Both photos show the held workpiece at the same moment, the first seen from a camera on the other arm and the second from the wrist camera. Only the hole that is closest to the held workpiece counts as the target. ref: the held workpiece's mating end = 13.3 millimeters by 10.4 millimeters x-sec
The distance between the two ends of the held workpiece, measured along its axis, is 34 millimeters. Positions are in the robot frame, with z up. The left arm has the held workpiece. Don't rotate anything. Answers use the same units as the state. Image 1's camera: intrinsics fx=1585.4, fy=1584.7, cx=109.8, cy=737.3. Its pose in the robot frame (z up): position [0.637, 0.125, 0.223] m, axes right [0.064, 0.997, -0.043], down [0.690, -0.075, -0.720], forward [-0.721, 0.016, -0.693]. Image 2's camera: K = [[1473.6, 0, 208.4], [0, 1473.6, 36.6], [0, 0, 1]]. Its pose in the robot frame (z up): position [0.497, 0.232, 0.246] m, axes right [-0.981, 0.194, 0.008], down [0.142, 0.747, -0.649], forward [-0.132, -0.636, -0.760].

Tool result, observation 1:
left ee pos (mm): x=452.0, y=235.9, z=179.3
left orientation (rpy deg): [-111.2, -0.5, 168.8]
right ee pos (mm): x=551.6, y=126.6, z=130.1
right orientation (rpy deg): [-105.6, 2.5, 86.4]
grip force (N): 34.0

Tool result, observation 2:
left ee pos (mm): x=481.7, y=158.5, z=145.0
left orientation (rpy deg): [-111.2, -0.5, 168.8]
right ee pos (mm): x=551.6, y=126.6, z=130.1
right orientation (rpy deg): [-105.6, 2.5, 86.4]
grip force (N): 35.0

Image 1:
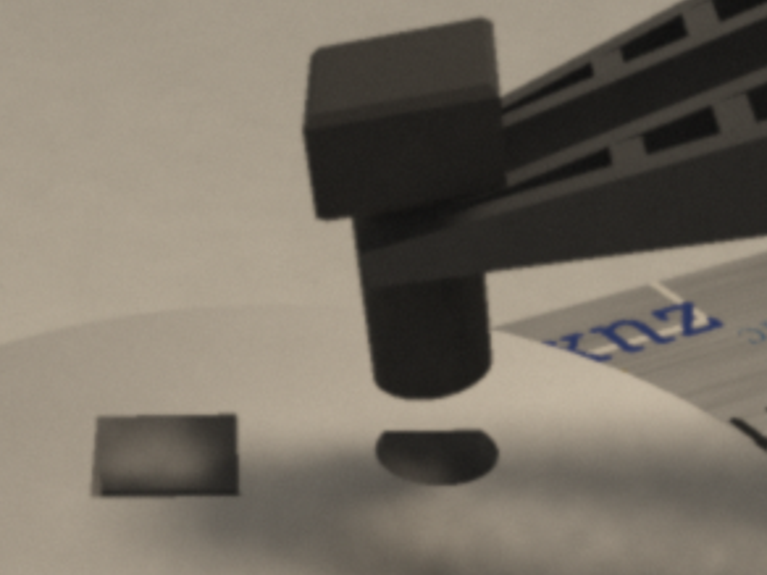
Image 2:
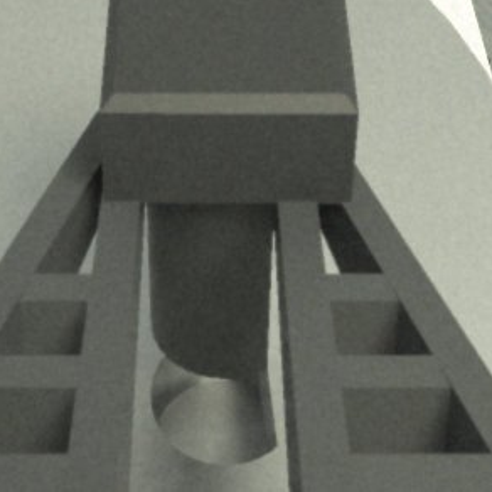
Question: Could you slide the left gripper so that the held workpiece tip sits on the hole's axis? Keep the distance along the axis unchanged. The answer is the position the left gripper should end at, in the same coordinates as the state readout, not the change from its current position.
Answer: x=481.7, y=160.1, z=145.0

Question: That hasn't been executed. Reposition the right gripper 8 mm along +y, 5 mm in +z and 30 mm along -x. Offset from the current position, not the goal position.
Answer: x=-30.0, y=8.0, z=5.0
